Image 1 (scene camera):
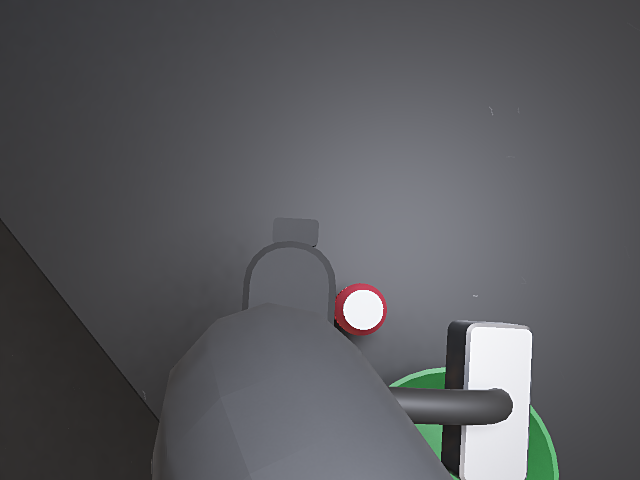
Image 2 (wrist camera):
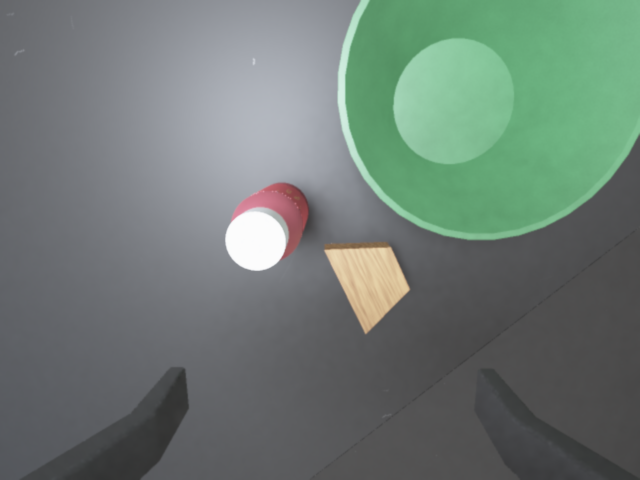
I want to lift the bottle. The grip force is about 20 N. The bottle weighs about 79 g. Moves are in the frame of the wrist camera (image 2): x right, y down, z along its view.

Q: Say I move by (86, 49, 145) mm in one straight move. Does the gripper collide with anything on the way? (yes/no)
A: no

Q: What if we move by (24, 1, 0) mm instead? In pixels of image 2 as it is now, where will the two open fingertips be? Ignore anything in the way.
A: (251, 390) and (541, 392)

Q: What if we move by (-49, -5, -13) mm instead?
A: (31, 388) and (347, 390)
